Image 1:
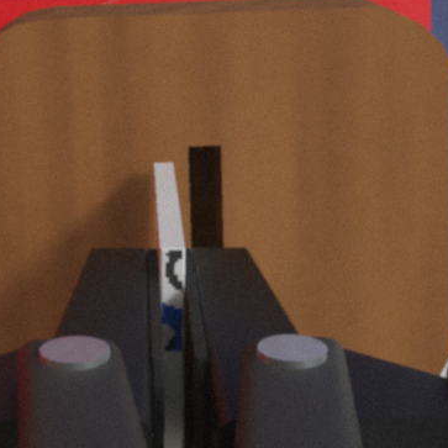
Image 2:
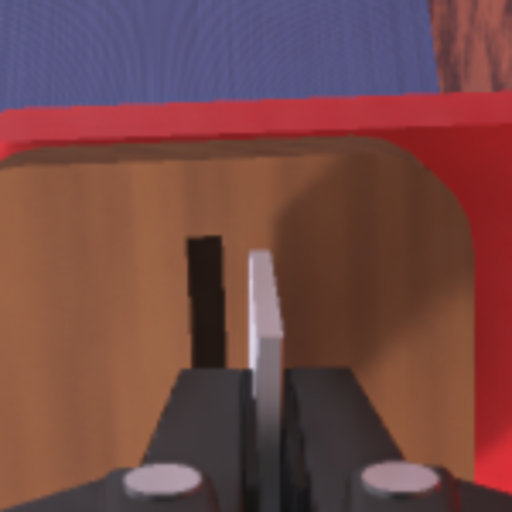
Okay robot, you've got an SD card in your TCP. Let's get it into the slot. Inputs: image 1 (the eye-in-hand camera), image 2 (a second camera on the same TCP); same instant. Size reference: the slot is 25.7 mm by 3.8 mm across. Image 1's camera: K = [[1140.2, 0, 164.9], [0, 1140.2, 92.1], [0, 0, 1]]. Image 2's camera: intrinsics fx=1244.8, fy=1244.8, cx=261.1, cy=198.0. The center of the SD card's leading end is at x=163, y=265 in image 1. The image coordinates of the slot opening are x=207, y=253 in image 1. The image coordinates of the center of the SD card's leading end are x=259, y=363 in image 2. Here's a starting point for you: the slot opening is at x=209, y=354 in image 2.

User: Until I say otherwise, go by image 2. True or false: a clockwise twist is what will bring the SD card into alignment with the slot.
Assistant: False

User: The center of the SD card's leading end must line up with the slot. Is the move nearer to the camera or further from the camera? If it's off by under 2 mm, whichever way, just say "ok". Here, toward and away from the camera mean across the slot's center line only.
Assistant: ok

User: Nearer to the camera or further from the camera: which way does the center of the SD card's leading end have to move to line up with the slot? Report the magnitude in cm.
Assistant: further, 0.01 cm

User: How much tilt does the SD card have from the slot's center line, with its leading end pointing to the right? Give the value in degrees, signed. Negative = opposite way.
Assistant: 0.0

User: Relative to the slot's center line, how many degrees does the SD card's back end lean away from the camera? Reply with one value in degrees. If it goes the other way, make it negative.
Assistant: 0.0
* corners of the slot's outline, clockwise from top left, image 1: x=188, y=146, x=221, y=145, x=226, y=356, x=194, y=357
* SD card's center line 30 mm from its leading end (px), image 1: x=171, y=372
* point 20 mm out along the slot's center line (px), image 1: x=220, y=314
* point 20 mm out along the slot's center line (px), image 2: x=205, y=417
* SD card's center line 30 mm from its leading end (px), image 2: x=268, y=474
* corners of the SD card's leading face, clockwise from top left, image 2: x=249, y=250, x=269, y=250, x=269, y=472, x=249, y=472
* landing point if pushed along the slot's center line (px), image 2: x=258, y=352
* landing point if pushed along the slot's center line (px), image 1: x=162, y=254

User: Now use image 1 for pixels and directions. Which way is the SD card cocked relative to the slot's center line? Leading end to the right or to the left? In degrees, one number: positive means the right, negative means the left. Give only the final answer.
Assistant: 0.0
